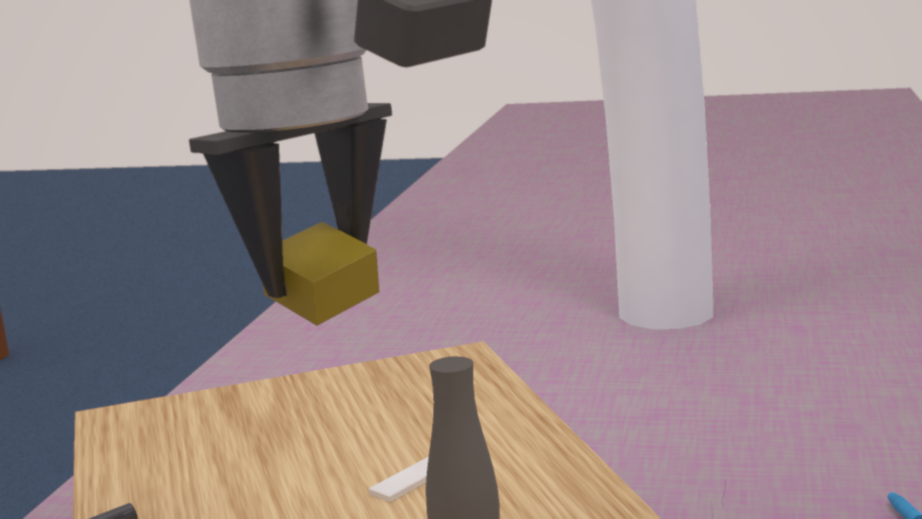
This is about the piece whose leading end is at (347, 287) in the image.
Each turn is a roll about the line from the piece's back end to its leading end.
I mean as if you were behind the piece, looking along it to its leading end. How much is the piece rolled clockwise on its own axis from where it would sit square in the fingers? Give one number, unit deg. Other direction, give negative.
9

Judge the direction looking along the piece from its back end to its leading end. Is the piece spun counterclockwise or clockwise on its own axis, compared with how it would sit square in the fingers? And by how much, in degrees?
Clockwise, 9°

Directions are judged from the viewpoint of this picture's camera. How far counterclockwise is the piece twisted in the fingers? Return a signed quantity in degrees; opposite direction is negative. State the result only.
9

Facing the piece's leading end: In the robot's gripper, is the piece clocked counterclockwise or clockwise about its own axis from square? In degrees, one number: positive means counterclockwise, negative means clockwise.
9
